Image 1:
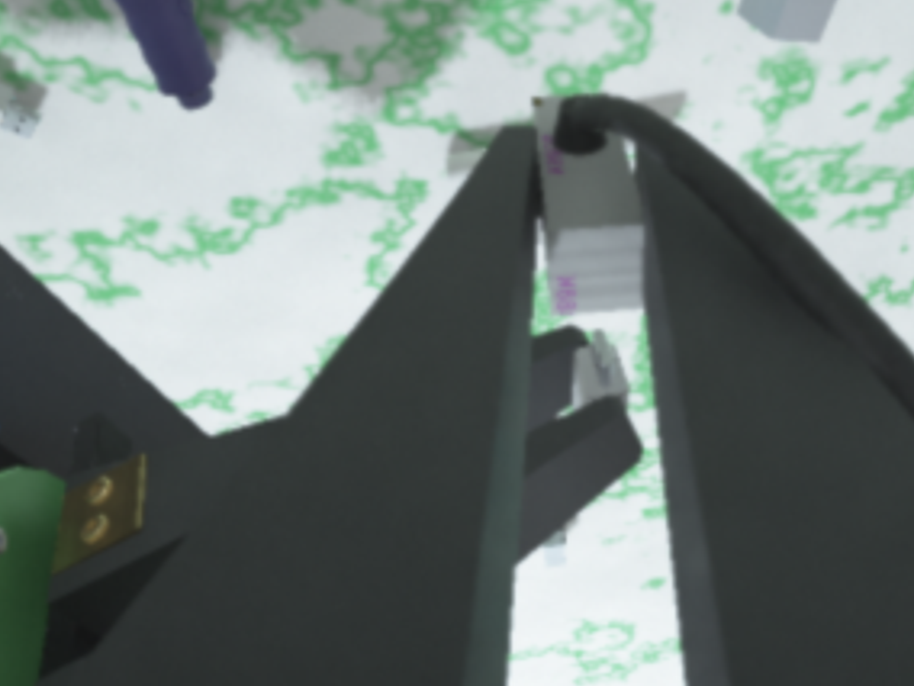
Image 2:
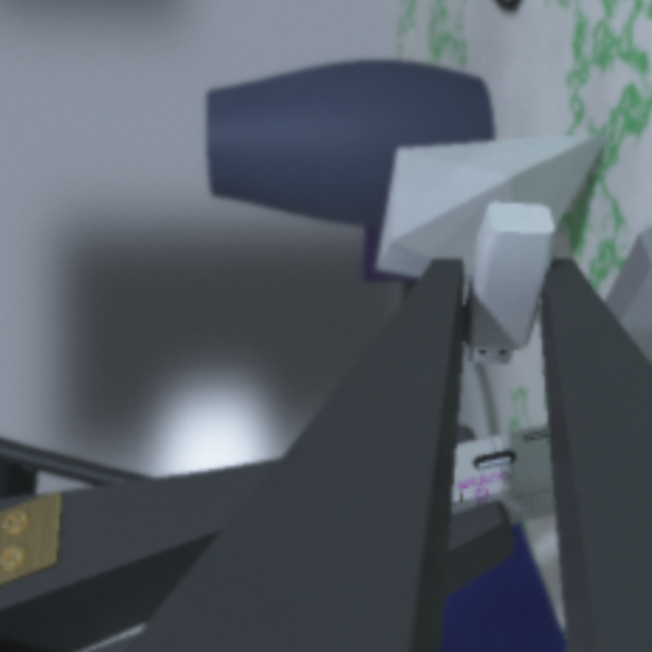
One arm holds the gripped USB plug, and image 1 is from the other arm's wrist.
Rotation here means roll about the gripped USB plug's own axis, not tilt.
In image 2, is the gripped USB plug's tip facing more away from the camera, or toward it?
Away
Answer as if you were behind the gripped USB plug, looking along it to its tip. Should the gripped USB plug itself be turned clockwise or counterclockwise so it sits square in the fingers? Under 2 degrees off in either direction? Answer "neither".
Clockwise
